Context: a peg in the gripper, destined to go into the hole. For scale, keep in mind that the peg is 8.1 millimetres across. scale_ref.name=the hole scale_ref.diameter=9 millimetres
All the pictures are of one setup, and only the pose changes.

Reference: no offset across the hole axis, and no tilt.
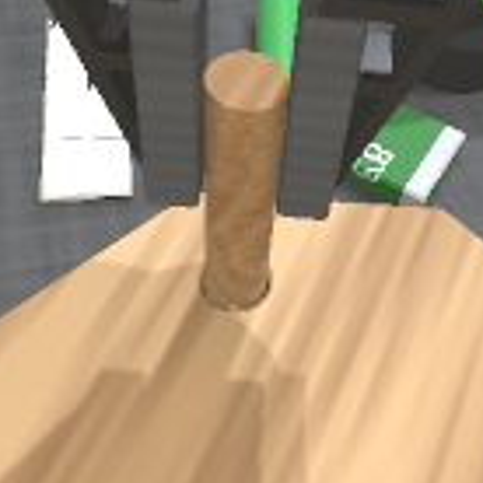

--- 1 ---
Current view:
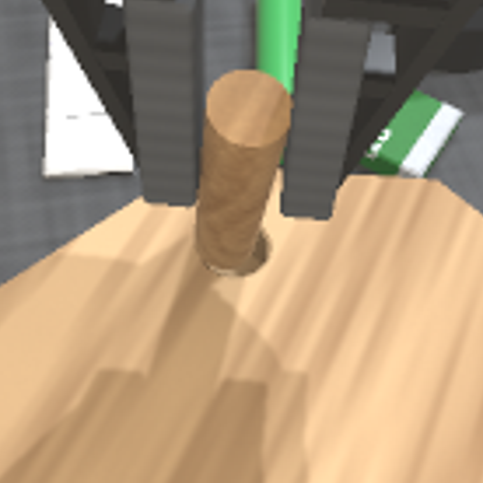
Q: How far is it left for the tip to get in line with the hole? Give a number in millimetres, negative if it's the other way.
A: -1.5
